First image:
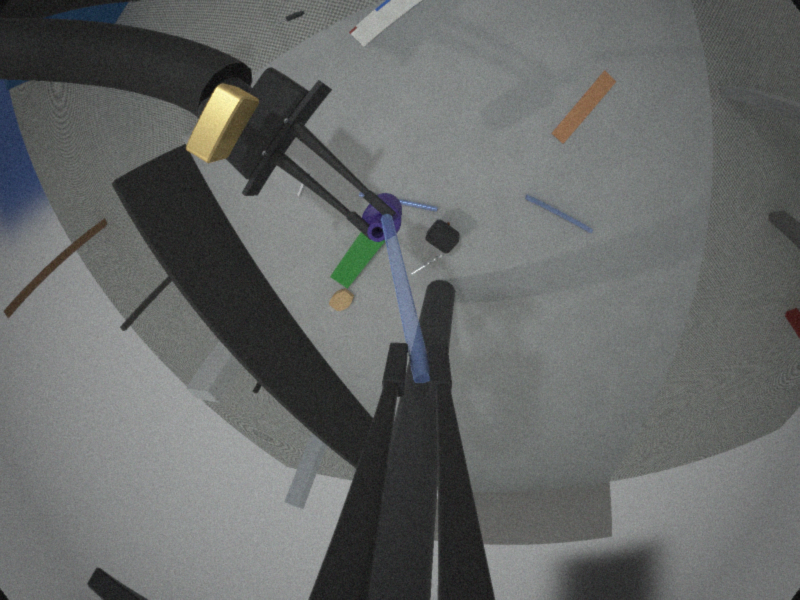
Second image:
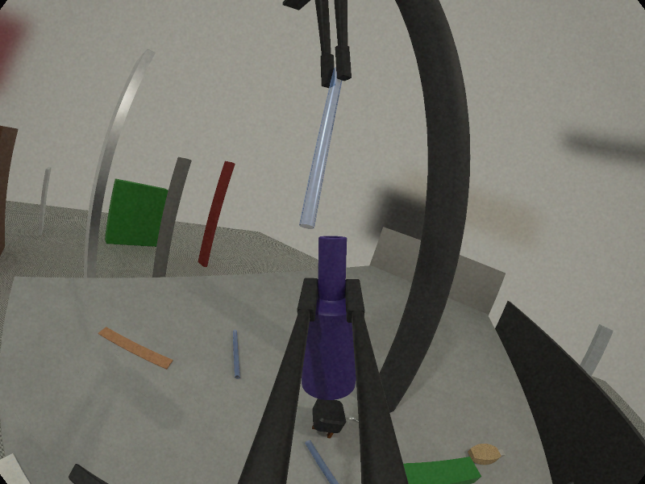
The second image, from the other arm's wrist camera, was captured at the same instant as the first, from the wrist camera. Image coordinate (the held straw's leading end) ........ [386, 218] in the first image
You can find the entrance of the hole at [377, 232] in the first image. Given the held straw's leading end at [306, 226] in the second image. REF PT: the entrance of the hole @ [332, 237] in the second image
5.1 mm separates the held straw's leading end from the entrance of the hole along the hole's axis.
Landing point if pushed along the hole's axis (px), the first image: [387, 217]
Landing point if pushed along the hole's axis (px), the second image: [306, 236]
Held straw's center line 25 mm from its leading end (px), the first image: [391, 239]

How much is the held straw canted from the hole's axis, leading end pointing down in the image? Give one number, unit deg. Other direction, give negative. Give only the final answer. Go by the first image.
-18

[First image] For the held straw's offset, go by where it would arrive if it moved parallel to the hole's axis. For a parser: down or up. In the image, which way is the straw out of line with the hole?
up

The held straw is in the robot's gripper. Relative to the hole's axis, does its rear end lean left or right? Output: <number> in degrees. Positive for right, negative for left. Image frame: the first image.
10

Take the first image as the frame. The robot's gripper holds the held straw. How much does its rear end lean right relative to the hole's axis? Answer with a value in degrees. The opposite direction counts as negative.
10
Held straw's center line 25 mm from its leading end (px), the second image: [315, 181]
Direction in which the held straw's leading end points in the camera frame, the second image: [-0.16, 0.96, -0.22]
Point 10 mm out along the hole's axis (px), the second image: [333, 217]
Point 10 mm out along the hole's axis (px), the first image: [376, 236]

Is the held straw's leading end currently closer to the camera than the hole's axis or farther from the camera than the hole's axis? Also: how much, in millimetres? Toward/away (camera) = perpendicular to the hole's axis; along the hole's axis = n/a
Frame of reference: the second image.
1 mm closer

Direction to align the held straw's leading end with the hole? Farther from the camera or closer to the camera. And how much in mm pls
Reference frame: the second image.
1 mm farther

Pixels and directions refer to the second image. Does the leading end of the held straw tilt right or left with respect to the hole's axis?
Left

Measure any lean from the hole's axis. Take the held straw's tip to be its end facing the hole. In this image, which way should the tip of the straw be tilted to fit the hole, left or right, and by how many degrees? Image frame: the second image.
Right, 9 degrees
